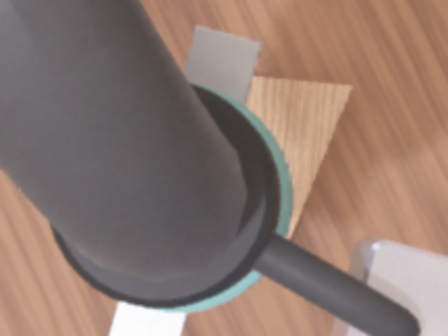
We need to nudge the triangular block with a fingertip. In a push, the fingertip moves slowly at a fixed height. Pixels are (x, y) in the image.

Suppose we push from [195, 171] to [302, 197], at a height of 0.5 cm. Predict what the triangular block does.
It slides, and turns counterclockwise by about 30° (seen from above).
